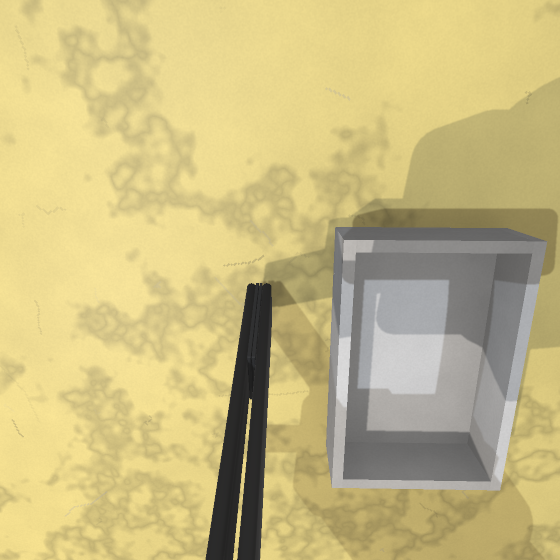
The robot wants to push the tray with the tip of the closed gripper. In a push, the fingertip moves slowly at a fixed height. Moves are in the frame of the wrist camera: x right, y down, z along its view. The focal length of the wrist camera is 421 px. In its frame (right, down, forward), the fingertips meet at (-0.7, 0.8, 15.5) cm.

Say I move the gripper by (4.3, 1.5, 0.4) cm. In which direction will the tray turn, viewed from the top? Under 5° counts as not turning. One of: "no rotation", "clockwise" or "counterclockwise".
no rotation

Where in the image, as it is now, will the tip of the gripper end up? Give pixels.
(373, 340)

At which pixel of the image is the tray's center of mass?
(415, 355)
